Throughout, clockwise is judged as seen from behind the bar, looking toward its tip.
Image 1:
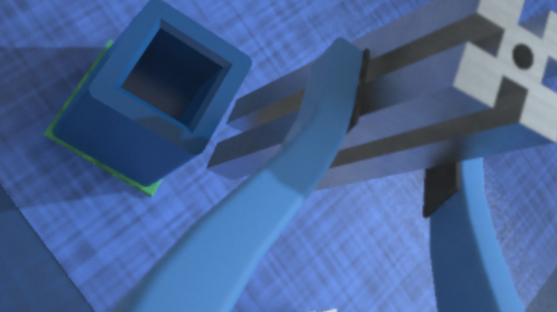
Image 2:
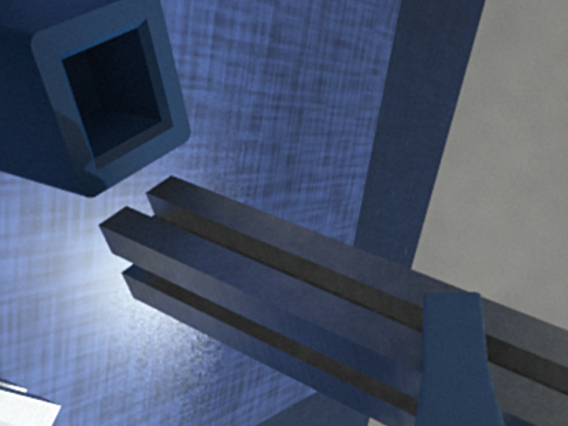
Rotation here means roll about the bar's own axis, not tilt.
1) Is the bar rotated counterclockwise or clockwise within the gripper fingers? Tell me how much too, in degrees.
Counterclockwise, 6°
